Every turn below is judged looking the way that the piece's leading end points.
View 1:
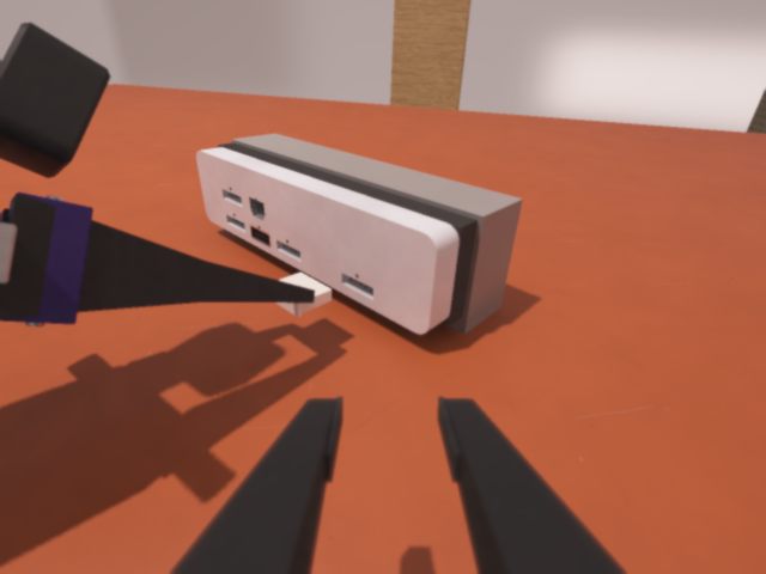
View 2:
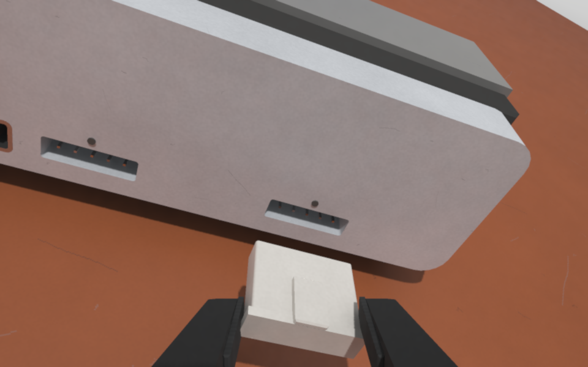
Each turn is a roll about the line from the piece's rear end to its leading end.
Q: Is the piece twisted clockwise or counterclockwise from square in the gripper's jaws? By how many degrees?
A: Clockwise, 21°
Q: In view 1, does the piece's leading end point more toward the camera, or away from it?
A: Away
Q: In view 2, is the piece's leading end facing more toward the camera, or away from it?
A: Away
